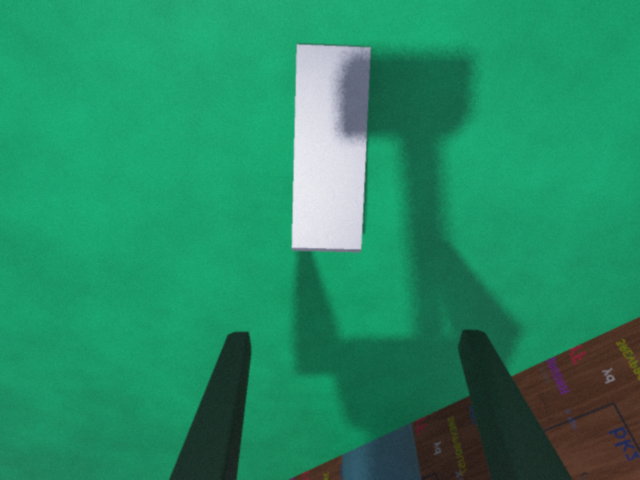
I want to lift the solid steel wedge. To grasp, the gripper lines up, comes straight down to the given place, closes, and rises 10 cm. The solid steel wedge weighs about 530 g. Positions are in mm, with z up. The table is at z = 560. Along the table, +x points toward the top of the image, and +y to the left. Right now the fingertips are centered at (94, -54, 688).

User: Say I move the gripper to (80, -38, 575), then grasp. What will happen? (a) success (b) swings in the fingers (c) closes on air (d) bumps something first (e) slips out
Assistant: a
